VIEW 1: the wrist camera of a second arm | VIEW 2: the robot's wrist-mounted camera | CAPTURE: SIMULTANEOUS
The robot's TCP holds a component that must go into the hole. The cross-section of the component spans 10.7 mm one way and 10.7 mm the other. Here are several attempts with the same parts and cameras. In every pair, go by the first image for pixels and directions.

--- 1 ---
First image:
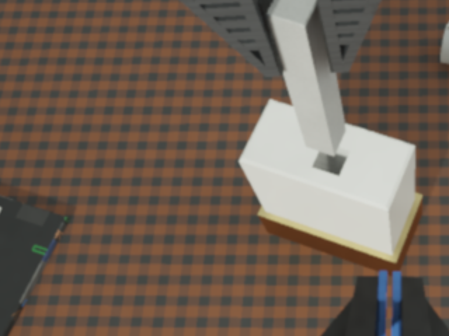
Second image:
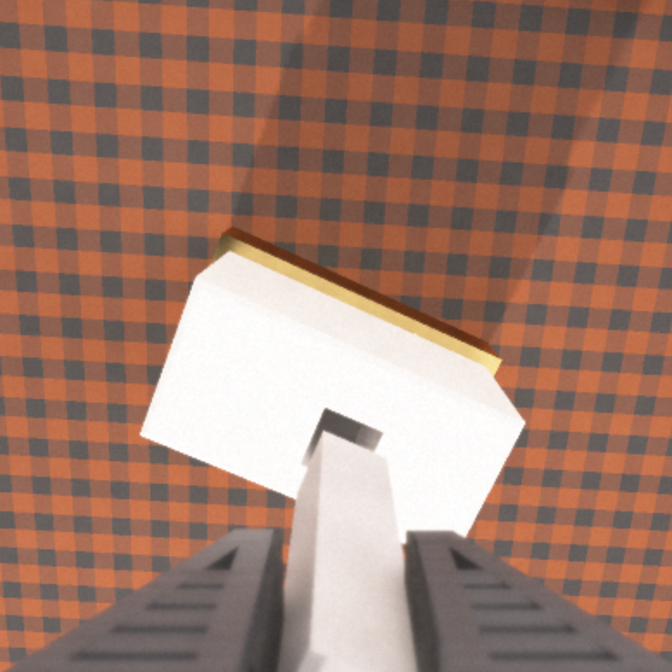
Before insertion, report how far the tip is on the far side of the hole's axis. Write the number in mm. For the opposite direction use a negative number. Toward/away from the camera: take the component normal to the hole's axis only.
0
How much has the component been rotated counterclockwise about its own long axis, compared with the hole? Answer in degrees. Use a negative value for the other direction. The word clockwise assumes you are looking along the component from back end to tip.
0.0
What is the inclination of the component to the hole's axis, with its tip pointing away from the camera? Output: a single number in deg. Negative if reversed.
0.1
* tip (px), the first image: (326, 139)
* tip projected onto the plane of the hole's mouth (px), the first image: (331, 158)

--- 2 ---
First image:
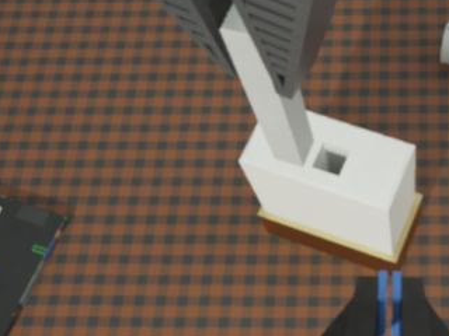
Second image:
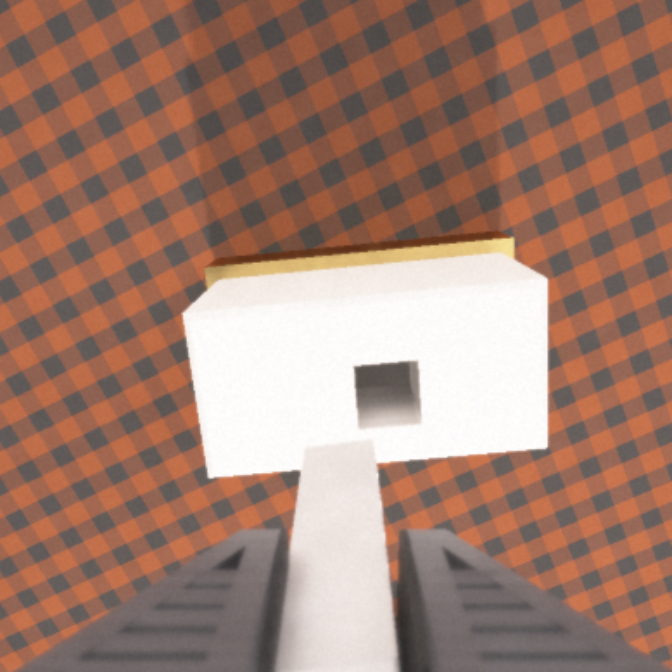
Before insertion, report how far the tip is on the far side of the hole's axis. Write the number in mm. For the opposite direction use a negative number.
-1
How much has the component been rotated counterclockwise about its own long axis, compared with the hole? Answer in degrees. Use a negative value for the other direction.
2.4
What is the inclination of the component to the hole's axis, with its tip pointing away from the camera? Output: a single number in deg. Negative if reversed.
0.0
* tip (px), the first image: (294, 150)
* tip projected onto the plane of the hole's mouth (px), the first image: (301, 170)

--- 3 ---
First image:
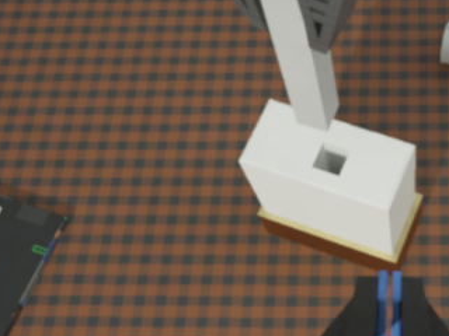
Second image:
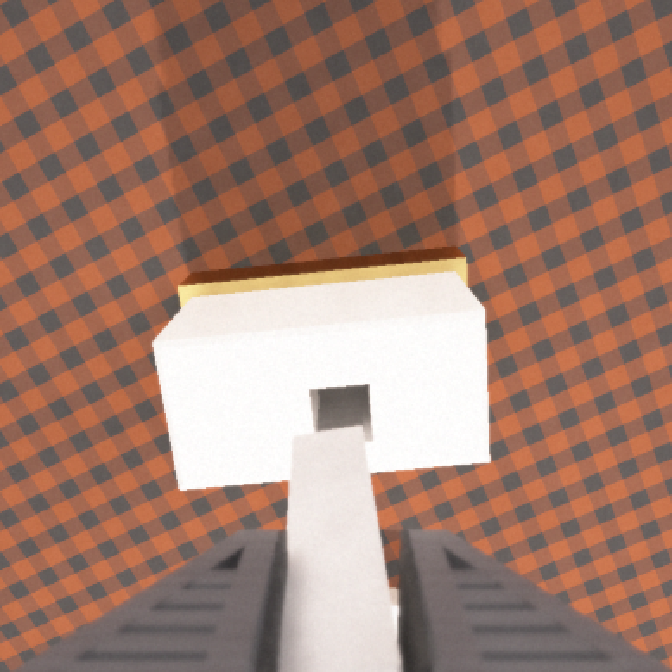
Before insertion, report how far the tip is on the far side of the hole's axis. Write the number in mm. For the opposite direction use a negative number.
2
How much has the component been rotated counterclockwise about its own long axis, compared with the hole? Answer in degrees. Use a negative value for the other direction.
2.8
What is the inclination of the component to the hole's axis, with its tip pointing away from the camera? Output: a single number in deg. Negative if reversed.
1.5
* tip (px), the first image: (318, 114)
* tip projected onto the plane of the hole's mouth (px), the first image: (328, 155)

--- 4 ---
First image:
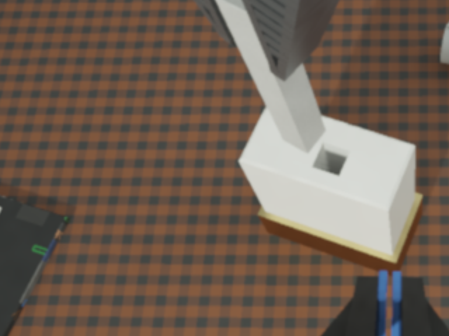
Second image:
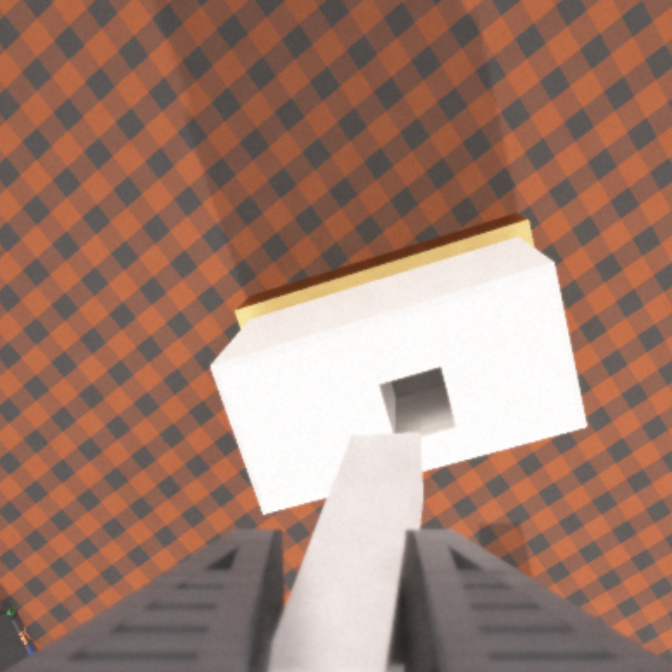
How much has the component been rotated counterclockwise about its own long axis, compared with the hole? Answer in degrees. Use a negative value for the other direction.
-13.1
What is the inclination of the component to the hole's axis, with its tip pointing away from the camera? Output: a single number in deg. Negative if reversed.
-2.5
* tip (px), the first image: (304, 135)
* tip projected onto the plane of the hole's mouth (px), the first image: (312, 161)
